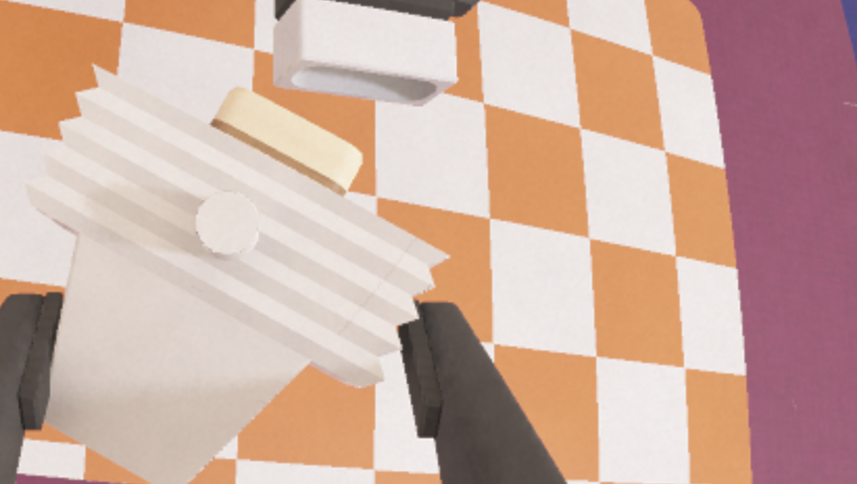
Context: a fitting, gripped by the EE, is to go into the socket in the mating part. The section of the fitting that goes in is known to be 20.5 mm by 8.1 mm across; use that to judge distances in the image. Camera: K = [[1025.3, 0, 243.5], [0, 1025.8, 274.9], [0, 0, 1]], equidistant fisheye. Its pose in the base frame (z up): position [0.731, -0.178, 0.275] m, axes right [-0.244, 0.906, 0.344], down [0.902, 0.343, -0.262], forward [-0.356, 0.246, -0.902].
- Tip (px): (297, 123)
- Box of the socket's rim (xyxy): [291, 66, 437, 101]
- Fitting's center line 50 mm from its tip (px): (118, 447)
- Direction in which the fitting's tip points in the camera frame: [0.48, -0.87, 0.07]
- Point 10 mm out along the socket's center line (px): (366, 150)
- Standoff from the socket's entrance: 8 mm
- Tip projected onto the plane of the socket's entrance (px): (298, 68)
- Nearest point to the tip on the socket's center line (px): (366, 137)

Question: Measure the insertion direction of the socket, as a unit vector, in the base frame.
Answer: [-0.96, -0.28, 0.10]

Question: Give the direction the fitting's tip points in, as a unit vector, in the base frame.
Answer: [-0.93, 0.15, 0.33]

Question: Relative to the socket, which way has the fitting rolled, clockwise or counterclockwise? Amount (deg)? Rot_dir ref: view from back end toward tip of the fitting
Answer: Counterclockwise, 16°

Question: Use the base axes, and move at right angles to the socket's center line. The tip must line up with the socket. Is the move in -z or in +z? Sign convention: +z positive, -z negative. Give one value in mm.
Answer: -2

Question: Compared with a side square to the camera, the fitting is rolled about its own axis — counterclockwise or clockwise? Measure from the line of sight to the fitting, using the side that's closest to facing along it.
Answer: Counterclockwise

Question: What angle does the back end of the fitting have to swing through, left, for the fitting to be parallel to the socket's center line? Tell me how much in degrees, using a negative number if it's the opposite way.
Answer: -28

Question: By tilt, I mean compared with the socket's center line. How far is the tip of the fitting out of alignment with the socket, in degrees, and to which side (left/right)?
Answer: 28 degrees, right

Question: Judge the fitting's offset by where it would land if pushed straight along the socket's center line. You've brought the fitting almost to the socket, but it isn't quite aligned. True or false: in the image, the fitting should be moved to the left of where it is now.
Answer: False

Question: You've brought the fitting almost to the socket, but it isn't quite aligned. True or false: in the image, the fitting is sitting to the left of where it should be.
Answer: True

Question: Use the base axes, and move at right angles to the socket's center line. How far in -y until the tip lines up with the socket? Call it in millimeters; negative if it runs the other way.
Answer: -11

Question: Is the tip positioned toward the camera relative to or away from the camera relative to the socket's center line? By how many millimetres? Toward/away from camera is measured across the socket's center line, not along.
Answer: Toward, 6 mm

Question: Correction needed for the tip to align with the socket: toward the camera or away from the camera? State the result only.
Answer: Away
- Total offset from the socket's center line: 11 mm
